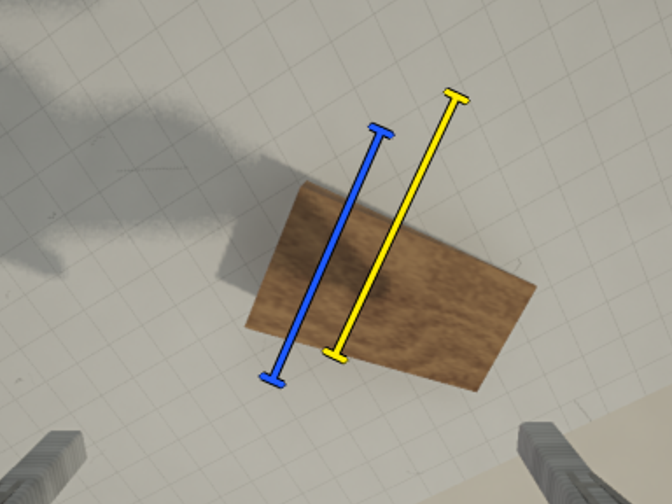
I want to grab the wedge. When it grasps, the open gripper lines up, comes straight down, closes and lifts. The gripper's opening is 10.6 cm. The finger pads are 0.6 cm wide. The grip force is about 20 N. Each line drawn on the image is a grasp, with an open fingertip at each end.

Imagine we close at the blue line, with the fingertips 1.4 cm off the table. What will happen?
It's held firmly, and lifts cleanly.
